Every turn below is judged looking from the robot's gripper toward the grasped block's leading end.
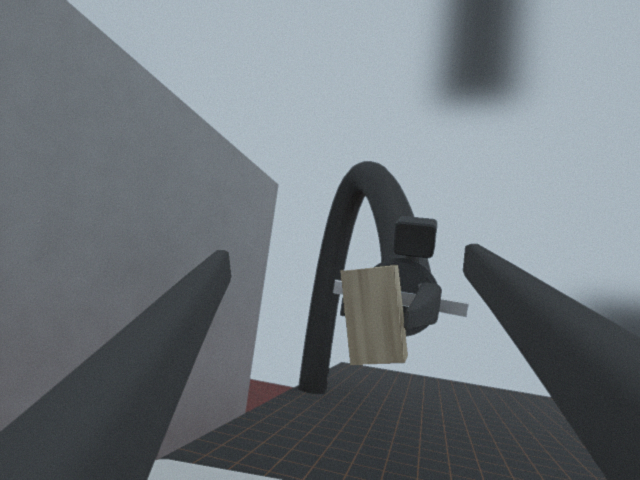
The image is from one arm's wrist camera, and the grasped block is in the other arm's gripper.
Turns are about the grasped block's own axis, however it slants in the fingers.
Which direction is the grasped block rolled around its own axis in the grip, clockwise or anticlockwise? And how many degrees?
15° clockwise

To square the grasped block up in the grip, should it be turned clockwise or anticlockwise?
Anticlockwise
